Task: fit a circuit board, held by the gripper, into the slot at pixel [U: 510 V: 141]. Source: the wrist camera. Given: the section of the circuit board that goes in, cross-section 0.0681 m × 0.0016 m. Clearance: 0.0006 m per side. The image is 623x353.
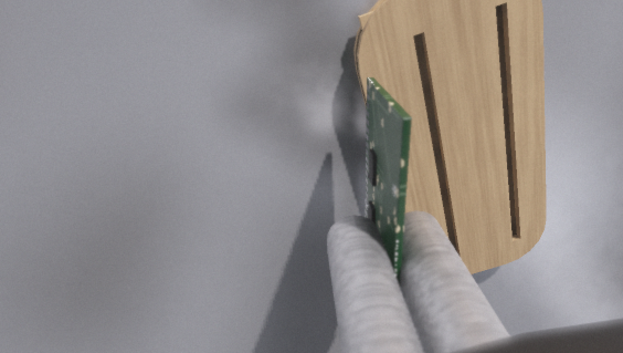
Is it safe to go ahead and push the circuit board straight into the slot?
No. Turn the circuit board 15° anticlockwise, as seen from its tail end. Shift the circuit board 40.6 mm to the right and 15.8 mm toward the top of the picture. Then push it straight in.
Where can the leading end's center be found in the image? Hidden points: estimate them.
[367, 203]
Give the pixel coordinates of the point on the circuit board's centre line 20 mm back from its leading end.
[382, 238]
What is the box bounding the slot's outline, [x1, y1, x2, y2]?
[495, 3, 520, 240]
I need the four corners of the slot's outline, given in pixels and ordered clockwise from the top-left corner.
[495, 7], [506, 3], [520, 238], [512, 240]
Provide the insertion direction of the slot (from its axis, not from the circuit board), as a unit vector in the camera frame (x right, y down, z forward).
[-0.08, -0.56, 0.82]
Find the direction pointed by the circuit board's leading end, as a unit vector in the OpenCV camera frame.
[-0.10, -0.56, 0.82]
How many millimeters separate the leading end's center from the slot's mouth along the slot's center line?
4.1 mm
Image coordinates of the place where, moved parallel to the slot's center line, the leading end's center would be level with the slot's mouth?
[365, 197]
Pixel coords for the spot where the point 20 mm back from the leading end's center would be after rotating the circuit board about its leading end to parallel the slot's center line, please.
[380, 238]
